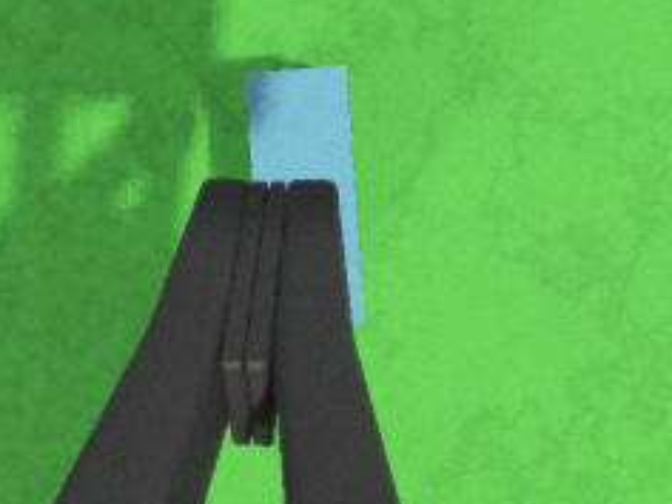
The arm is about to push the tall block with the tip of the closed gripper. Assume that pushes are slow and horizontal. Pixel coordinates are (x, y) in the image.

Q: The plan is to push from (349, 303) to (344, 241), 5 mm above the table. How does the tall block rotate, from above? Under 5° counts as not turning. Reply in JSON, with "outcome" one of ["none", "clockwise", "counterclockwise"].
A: {"outcome": "none"}
